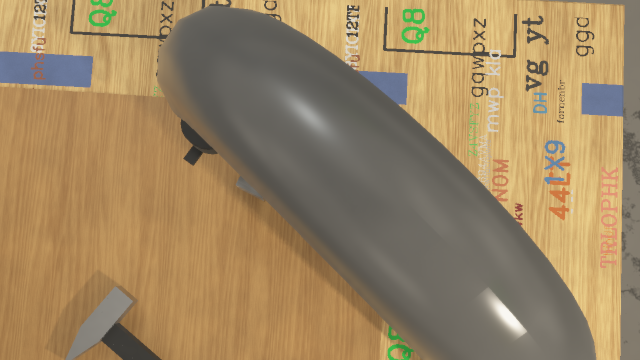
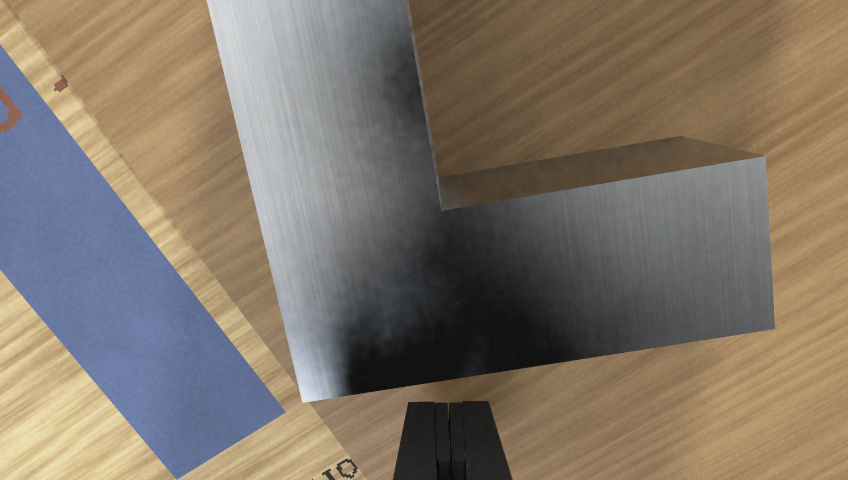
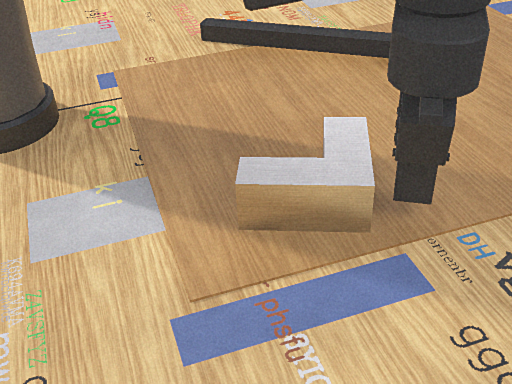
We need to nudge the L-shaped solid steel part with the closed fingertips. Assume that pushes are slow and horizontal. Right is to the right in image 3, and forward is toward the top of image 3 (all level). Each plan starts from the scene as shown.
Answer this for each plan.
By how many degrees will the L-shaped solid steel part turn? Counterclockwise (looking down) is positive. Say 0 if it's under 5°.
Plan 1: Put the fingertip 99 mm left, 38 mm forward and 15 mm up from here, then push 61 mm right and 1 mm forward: -24
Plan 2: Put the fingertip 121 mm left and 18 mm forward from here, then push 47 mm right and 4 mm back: 0
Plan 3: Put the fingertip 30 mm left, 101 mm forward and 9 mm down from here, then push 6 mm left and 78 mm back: -19
